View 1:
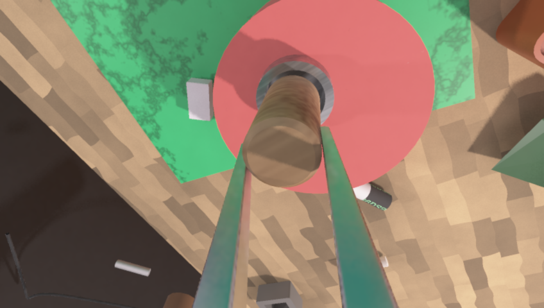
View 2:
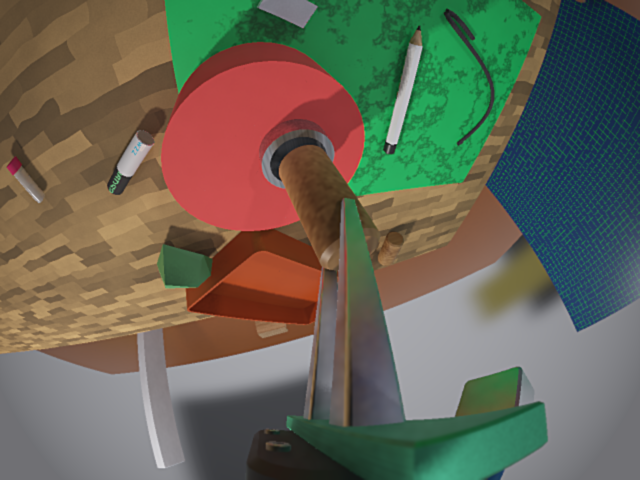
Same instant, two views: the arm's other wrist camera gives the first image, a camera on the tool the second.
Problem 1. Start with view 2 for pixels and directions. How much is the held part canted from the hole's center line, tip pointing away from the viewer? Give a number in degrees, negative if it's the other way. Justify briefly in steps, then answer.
If it were straight, the held part would be seen about 41° from end-on
It's seen about 43° from end-on
Its rear end leans 43 - 41 = 2° away from the viewer, so its tip points toward the viewer
Final answer: -2
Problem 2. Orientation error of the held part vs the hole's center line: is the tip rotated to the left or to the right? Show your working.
Tip at (302, 164)
30 mm back along its center line: (327, 207)
If it were straight, that would be at (321, 208)
The difference has a component of 5.9 px to the right
At about 2.42 px/mm, that's 5.9 / 2.42 = 2.4 mm
Its rear end leans asin(2.4 / 30) = 5° that way, so its tip points to the left
Final answer: Left
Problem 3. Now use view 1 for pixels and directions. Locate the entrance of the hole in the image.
(294, 100)
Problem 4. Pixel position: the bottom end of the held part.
(292, 101)
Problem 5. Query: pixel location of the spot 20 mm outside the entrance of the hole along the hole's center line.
(292, 119)
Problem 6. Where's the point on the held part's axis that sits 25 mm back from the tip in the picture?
(288, 121)
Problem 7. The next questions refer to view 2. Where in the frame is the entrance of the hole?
(298, 161)
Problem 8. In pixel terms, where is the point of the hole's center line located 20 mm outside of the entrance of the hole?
(310, 188)
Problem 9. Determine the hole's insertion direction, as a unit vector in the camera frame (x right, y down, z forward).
[-0.30, -0.79, 0.53]
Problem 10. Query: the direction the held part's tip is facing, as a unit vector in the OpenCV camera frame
[-0.38, -0.77, 0.50]
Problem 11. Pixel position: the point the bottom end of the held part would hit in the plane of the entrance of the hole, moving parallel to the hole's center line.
(300, 160)
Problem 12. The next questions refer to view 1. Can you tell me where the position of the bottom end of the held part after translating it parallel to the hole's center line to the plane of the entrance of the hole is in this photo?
(292, 98)
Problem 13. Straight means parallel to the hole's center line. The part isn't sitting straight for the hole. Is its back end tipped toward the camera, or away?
Toward
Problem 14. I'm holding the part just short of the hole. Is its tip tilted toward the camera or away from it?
Away from the camera.
